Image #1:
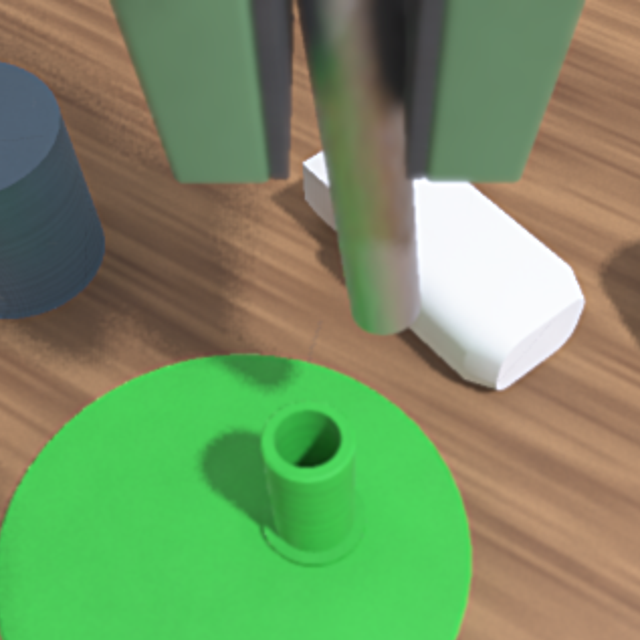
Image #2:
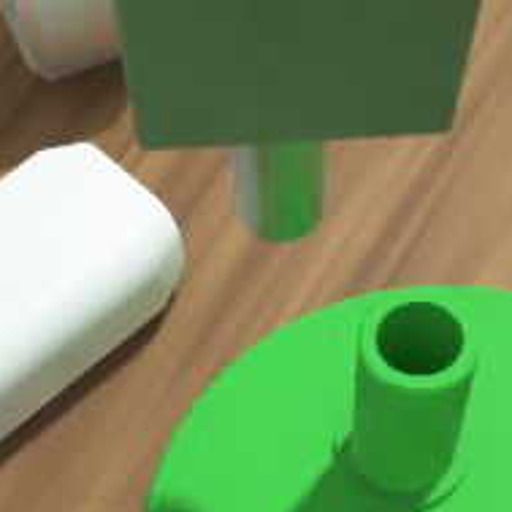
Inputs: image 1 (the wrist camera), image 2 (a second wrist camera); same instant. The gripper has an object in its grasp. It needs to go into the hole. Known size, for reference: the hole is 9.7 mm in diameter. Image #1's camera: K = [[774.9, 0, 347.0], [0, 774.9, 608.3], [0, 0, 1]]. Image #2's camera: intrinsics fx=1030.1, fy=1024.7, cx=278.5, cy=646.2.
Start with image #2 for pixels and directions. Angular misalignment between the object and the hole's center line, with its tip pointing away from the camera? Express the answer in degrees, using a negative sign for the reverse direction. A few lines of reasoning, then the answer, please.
If it were straight, the object would be seen about 42° from end-on
It's seen about 35° from end-on
Its back end leans 42 - 35 = 7° nearer to the camera, so its tip points further from the camera
Answer: 7
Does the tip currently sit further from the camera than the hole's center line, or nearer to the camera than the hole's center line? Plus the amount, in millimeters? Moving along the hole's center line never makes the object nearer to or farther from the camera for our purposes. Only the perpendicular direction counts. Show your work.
Image #2: tip at [280, 201], hole at [419, 338]
Image #1: tip at [385, 306], hole at [307, 438]
Let g be the gap along the axis, d the offset away from image #2's camera, and s the offset to the right in image #2
s ≈ -15.3 mm
In image #2 it looks 11.8 mm out along the axis: 0.58 g + 0.81 d + 0.09 s = 11.8
In image #1 it looks 12.0 mm across the axis (right is positive): 0.98 d - 0.22 s = 12.0
Solving: g = 10.4 mm, d = 8.8 mm
Answer: 8.8 mm further
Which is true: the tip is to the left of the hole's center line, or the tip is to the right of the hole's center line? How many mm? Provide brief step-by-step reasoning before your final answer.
Tip at [280, 201], hole at [419, 338]
Gap along the axis ≈ 10.4 mm
Pushed straight in, it lands at [284, 268]
Its miss has a component of 138.3 px to the left
Scale that way ≈ 9.05 px/mm
Offset = 138.3 / 9.05 = 15.3 mm
Answer: 15.3 mm left
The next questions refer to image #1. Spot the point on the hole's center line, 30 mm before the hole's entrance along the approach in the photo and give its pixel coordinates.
[294, 276]
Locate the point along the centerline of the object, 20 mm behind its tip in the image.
[370, 176]
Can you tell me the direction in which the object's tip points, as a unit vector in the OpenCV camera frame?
[0.13, 0.35, 0.93]
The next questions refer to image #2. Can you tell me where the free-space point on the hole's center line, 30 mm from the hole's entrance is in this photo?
[452, 116]
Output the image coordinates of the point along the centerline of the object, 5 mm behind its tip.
[279, 170]
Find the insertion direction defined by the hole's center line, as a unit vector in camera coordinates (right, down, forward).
[0.04, 0.32, 0.95]
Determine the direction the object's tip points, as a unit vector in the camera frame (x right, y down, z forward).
[0.03, 0.19, 0.98]
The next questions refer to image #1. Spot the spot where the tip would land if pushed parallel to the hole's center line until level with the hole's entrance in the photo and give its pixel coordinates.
[382, 357]
